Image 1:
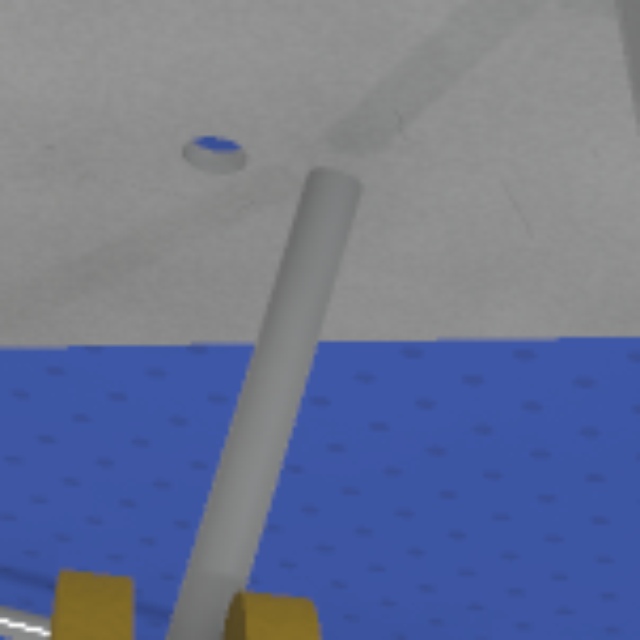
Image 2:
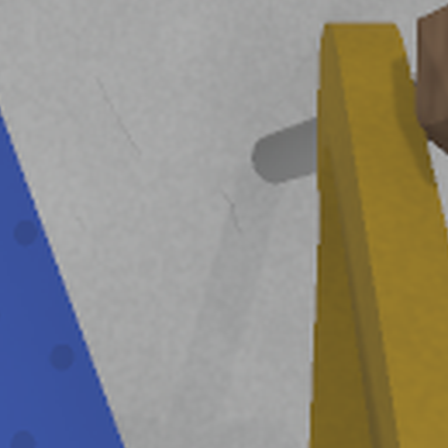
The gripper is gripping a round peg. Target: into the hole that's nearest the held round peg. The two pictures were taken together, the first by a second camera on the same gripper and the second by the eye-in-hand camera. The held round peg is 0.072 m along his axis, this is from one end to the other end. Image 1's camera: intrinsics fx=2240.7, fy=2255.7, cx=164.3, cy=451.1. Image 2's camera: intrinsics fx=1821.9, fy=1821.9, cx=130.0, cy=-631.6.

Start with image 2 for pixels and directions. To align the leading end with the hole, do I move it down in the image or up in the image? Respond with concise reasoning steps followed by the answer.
Leading end at (274, 158), hole at (361, 115)
Gap along the axis ≈ 2.9 mm
Pushed straight in, it lands at (270, 157)
Its miss has a component of 42.3 px down in the image
Scale that way ≈ 10.95 px/mm
Offset = 42.3 / 10.95 = 3.9 mm
Final answer: Up
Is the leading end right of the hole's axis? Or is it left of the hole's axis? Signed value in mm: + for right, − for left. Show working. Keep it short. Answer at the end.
Leading end at (274, 158), hole at (361, 115)
Gap along the axis ≈ 2.9 mm
Pushed straight in, it lands at (270, 157)
Its miss has a component of 92.4 px left
Scale that way ≈ 10.02 px/mm
Offset = 92.4 / 10.02 = 9.2 mm
Final answer: -9.2
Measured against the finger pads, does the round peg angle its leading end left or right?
Left
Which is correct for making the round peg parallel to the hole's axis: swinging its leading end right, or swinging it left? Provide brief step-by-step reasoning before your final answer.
Leading end at (274, 158)
30 mm back along its center line: (369, 127)
If it were straight, that would be at (321, 171)
The difference has a component of 50.7 px right
At about 12.04 px/mm, that's 50.7 / 12.04 = 4.2 mm
Its back end leans asin(4.2 / 30) = 8° that way, so its leading end points left
Final answer: Right
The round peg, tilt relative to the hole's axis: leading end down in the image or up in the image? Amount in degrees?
Down, 6°
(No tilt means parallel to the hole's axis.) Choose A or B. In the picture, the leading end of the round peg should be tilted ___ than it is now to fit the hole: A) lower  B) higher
B
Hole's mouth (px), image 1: (215, 156)
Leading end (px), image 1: (334, 182)
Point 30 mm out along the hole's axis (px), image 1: (162, 503)
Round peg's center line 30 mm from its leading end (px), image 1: (227, 542)
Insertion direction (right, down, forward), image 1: [0.14, -0.90, 0.42]
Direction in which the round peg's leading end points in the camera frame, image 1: [0.29, -0.90, 0.32]
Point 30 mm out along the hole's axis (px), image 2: (422, 119)
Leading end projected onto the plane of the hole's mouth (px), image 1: (338, 150)
